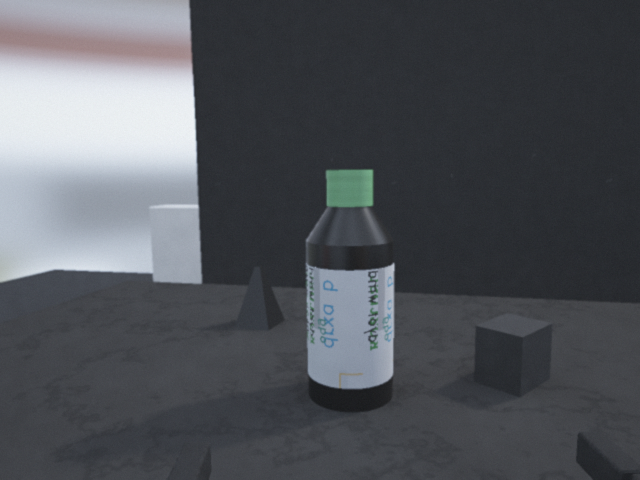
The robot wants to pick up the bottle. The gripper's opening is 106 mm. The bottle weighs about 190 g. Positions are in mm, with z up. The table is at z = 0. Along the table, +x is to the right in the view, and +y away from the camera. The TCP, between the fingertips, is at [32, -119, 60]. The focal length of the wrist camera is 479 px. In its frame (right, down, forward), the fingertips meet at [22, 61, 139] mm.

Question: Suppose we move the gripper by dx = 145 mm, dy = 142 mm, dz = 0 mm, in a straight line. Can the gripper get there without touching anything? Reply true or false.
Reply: true

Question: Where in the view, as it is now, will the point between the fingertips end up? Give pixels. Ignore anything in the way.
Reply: [605, 310]

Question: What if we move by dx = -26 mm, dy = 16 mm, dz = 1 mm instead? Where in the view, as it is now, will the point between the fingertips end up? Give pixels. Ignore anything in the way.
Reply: [305, 421]

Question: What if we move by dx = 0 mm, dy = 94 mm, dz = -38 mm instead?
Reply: [365, 415]
